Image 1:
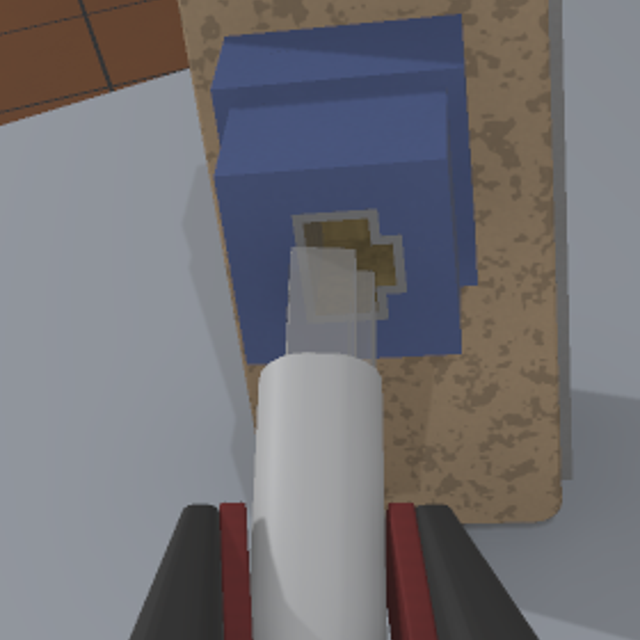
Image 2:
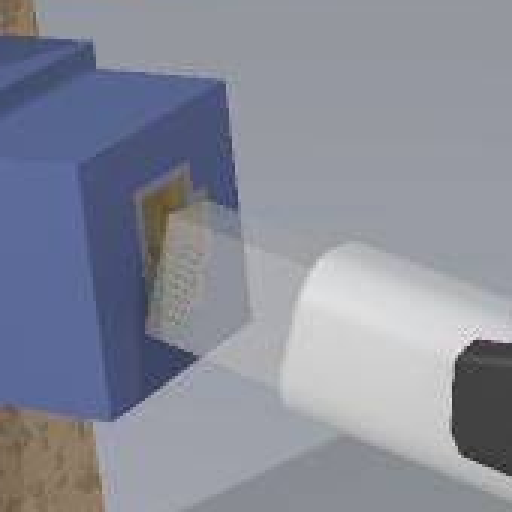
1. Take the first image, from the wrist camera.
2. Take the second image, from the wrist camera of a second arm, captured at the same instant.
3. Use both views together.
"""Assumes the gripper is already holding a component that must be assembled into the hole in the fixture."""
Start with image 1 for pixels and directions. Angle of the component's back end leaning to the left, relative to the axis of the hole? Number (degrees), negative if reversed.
-4
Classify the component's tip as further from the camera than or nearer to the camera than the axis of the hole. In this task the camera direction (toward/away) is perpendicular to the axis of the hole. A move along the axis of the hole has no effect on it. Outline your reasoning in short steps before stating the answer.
Image 1: tip at [320, 283], hole at [341, 267]
Image 2: tip at [173, 265], hole at [169, 247]
Let g be the gap along the axis, d the offset away from image 1's camera, and s the offset to the right in image 1
s ≈ -2.0 mm
In image 1 it looks 1.8 mm out along the axis: 0.55 g + 0.83 d + 0.01 s = 1.8
In image 2 it looks 0.5 mm out along the axis: 0.83 g + 0.14 d + 0.53 s = 0.5
Solving: g = 1.7 mm, d = 1.1 mm
Answer: further
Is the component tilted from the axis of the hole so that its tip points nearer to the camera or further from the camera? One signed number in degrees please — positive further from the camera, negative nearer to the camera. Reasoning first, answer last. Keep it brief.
If it were straight, the component would be seen about 34° from end-on
It's seen about 49° from end-on
Its back end leans 49 - 34 = 15° further from the camera, so its tip points nearer to the camera
Answer: -15
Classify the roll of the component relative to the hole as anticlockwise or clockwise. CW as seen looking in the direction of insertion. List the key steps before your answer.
Across its tip, its midline runs from [278, 281] to [362, 285]
Matched to the hole, that would run from [279, 286] to [362, 280]
So it's rolled about 10° clockwise
Answer: clockwise
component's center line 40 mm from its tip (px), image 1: [315, 625]
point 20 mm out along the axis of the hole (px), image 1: [330, 384]
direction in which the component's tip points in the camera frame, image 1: [0.06, -0.77, 0.64]
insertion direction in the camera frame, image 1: [0.12, -0.58, 0.80]
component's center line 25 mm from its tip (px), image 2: [418, 363]
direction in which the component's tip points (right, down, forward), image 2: [-0.85, -0.33, 0.41]
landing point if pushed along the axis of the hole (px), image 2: [157, 263]
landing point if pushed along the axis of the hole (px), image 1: [321, 274]
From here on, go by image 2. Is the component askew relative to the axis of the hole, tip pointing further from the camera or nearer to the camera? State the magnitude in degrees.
nearer, 7 degrees
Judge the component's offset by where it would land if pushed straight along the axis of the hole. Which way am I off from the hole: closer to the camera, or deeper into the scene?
Closer to the camera.
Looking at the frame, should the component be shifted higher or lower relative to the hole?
Higher
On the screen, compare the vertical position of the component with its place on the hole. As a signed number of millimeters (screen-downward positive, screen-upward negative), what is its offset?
+1.5 mm
